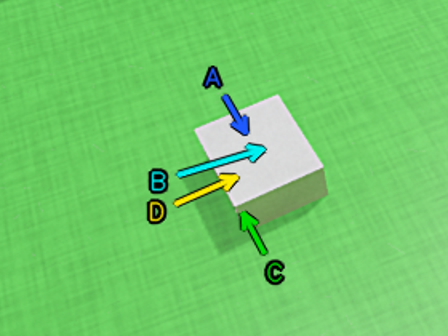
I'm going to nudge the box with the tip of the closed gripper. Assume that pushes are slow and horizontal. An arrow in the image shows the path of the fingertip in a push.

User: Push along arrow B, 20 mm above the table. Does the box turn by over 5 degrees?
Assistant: Yes.
